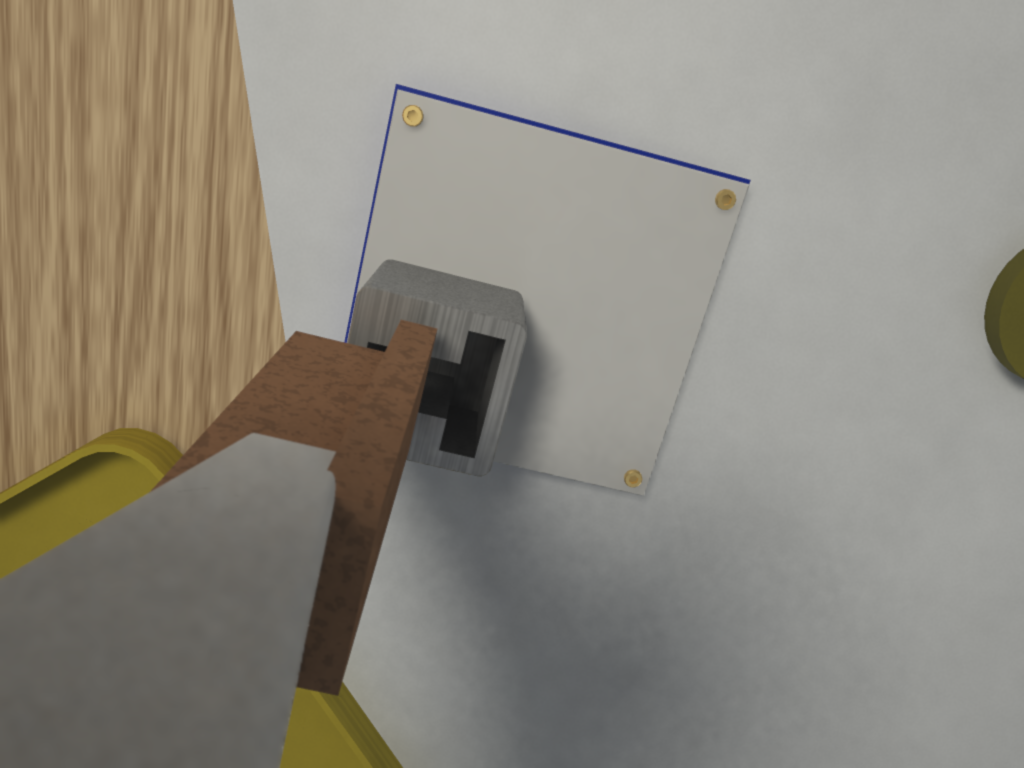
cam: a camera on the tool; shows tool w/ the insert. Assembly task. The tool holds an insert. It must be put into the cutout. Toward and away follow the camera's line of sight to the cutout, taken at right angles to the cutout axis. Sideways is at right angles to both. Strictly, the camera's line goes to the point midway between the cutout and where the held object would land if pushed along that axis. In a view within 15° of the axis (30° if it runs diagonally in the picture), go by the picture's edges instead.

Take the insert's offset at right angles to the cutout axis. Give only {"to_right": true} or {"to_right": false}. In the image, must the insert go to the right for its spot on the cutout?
{"to_right": true}

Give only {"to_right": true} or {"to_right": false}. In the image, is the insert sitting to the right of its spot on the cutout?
{"to_right": false}

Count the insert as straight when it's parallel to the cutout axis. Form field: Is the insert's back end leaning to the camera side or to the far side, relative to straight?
The back end leans 2° to the far side.

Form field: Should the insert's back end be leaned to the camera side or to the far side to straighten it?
The back end should be leaned 2° to the camera side.

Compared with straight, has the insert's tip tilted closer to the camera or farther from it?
Closer to the camera.
